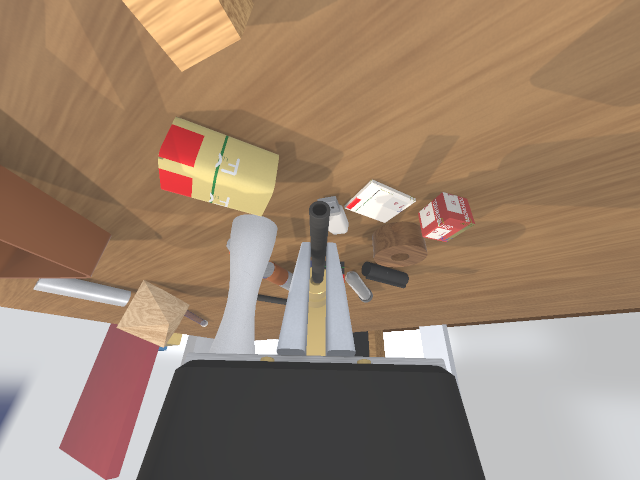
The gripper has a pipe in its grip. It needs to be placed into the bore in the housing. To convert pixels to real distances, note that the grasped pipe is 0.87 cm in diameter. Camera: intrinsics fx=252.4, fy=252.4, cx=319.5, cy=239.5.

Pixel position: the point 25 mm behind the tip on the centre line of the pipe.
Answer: x=318, y=267
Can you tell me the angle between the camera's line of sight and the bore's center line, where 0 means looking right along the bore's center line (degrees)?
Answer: 20
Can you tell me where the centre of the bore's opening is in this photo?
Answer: x=316, y=279
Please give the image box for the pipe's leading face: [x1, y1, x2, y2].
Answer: [312, 272, 323, 283]
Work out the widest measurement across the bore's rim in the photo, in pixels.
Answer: 11
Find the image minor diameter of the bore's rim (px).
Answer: 11
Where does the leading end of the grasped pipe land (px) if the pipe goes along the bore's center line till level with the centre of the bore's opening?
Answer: x=317, y=281
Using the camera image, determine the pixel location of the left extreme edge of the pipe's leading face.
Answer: x=312, y=278
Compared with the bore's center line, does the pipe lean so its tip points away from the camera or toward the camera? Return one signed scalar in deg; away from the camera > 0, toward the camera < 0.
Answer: 4
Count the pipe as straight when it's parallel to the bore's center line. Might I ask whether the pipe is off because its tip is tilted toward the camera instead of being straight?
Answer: No
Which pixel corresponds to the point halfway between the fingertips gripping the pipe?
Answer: x=318, y=244
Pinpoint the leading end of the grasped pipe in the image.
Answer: x=317, y=278
